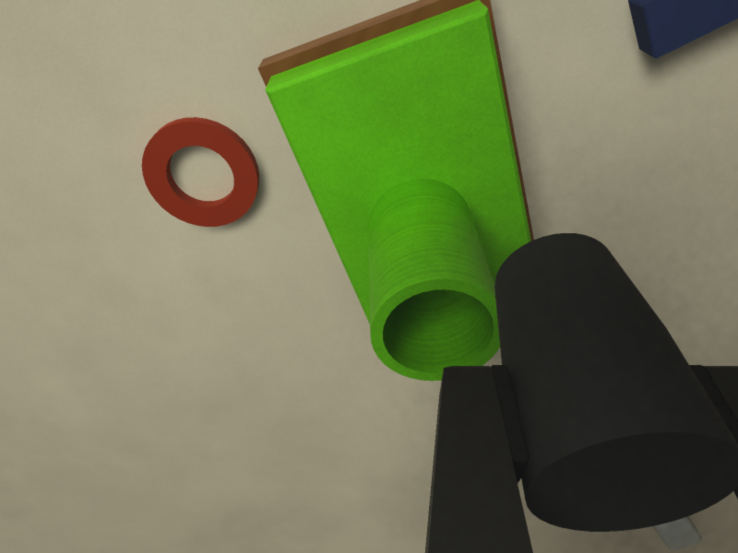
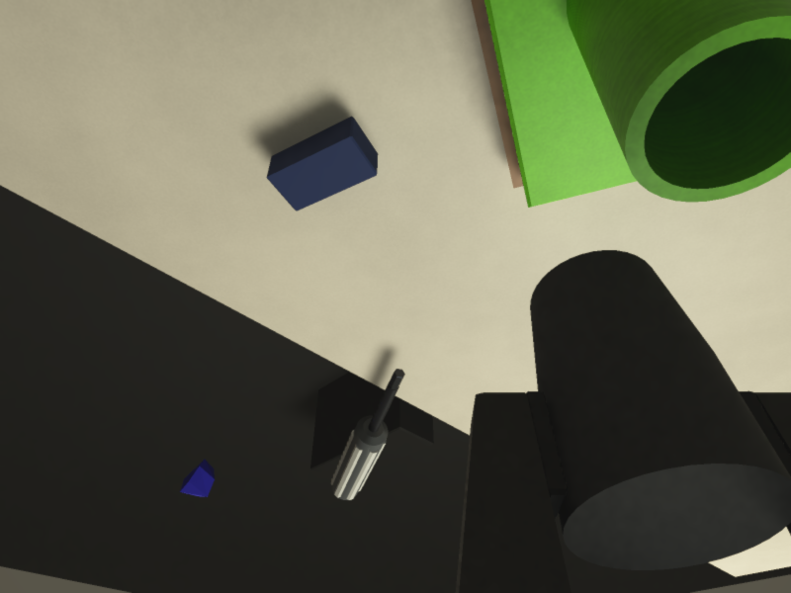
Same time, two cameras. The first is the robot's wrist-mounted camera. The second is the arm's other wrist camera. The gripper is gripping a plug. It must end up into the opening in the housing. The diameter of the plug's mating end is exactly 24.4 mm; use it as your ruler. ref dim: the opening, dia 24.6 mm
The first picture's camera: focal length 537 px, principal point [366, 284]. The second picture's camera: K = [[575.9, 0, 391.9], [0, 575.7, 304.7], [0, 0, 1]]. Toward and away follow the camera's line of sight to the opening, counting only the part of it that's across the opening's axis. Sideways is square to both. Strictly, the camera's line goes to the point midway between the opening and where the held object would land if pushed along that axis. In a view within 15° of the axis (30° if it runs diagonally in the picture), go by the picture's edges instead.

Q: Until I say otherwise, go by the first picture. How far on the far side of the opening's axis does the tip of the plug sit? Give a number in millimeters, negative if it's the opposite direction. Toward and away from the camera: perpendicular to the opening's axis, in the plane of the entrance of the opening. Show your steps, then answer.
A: The first picture: tip at [553, 278], opening at [437, 333]
The second picture: tip at [592, 299], opening at [733, 121]
Let g be the gap along the axis, d the offset away from the first picture's camera, and s the offset to the right in the first picture
s ≈ 24.2 mm
In the first picture it looks -6.3 mm out along the axis: 0.67 g + 0.73 d - 0.11 s = -6.3
In the second picture it looks 12.4 mm out along the axis: 0.67 g - 0.67 d - 0.32 s = 12.4
Solving: g = 13.1 mm, d = -17.0 mm
Answer: -17.0
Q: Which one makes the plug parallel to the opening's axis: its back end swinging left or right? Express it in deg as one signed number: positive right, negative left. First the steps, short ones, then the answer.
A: Tip at [553, 278]
30 mm back along its center line: [609, 429]
If it were straight, that would be at [618, 413]
The difference has a component of 11.2 px left
At about 7.96 px/mm, that's 11.2 / 7.96 = 1.4 mm
Its back end leans asin(1.4 / 30) = 3° that way, so its tip points right
Answer: 3
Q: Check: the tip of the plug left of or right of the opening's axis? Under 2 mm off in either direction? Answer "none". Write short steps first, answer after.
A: Tip at [553, 278], opening at [437, 333]
Gap along the axis ≈ 13.2 mm
Pushed straight in, it lands at [533, 239]
Its miss has a component of 118.5 px right
Scale that way ≈ 4.89 px/mm
Offset = 118.5 / 4.89 = 24.2 mm
Answer: right
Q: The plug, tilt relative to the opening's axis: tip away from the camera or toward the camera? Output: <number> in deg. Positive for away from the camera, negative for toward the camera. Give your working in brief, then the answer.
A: If it were straight, the plug would be seen about 40° from end-on
It's seen about 46° from end-on
Its back end leans 46 - 40 = 6° away from the camera, so its tip points toward the camera
Answer: -6
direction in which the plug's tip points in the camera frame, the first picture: [0.00, -0.68, 0.73]
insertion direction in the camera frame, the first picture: [-0.01, -0.59, 0.80]
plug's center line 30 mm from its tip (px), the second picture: [653, 460]
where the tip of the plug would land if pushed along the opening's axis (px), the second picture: [576, 243]
